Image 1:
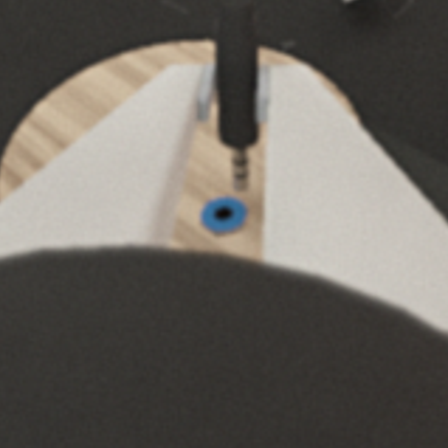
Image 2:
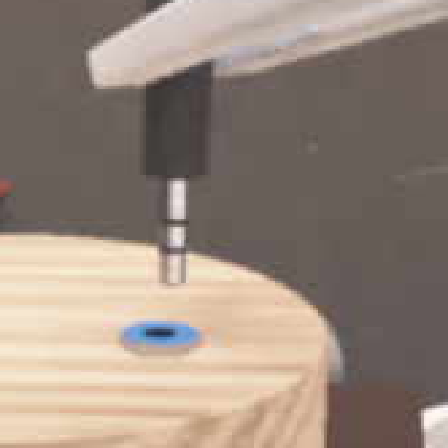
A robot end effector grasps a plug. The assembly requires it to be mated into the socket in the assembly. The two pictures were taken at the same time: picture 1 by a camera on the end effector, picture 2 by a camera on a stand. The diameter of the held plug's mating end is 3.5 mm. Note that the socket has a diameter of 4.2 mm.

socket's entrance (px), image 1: (223, 213)
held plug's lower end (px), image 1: (241, 188)
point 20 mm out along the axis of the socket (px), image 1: (211, 145)
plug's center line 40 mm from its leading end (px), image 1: (236, 25)
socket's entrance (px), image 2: (159, 333)
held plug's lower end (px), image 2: (171, 285)
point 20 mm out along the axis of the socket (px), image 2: (162, 176)
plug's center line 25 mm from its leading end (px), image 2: (177, 85)
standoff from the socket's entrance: 4.8 mm
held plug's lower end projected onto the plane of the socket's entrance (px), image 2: (170, 322)
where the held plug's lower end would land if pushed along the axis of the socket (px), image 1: (243, 203)
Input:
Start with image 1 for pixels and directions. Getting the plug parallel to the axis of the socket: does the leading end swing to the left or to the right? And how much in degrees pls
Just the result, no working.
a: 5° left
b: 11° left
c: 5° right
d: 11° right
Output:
c
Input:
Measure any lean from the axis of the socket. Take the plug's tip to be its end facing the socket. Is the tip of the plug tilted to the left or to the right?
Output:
The tip is tilted to the left.
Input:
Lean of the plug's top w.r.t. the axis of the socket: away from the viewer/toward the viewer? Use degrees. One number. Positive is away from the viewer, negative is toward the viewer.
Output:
3
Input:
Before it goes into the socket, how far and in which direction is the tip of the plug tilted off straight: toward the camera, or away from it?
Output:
3° toward the camera
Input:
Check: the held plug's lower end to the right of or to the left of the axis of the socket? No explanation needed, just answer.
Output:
right
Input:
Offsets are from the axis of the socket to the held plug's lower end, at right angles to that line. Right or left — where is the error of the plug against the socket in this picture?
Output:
Right
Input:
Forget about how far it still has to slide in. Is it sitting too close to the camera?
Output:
No
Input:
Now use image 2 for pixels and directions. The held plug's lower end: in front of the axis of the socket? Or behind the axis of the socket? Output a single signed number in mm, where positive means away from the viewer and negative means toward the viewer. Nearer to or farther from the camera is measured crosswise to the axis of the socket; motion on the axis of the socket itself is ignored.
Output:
4.6
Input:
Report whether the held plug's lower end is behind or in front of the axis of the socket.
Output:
behind
